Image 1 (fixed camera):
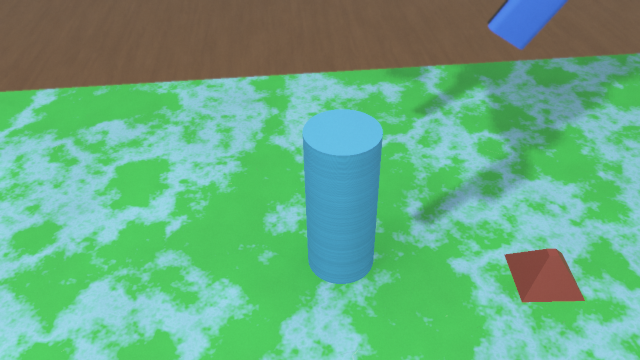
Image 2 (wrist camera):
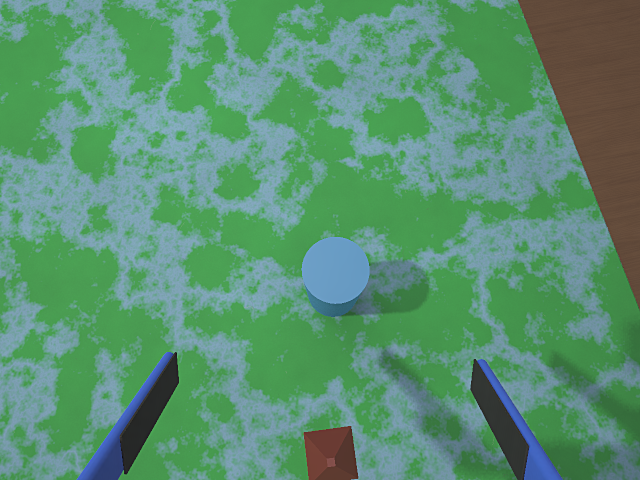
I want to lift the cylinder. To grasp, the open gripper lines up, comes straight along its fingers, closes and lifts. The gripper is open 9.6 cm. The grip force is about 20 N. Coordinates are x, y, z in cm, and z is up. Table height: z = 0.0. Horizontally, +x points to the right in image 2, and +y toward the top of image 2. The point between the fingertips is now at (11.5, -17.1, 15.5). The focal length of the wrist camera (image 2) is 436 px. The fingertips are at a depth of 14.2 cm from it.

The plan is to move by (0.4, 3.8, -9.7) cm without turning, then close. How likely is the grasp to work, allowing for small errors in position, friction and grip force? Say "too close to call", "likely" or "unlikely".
likely
